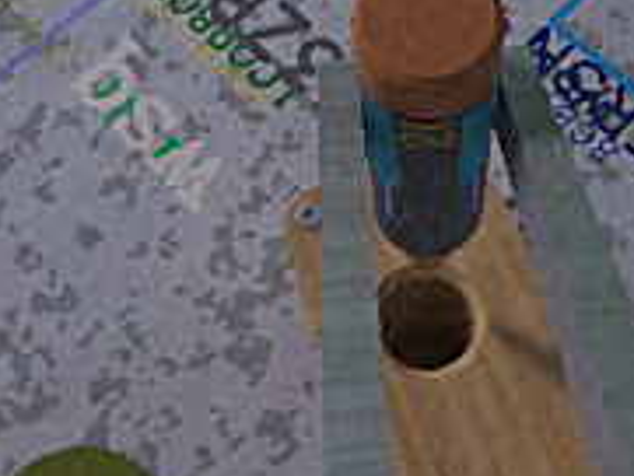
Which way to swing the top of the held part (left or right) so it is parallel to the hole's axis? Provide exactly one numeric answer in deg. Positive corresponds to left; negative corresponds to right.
-1

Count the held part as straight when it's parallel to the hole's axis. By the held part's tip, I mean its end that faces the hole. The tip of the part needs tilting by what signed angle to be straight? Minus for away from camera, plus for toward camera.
+2°

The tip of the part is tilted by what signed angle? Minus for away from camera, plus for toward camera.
-2°

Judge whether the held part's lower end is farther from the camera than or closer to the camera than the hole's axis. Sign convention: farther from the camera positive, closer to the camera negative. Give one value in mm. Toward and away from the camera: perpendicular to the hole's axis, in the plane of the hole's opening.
+5.1
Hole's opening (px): [426, 319]
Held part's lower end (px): [427, 276]
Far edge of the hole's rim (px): [428, 272]
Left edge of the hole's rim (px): [378, 316]
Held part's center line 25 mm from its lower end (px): [427, 230]
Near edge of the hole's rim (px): [424, 367]
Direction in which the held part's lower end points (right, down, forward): [0.04, 0.47, 0.88]
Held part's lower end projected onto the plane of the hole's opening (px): [427, 292]
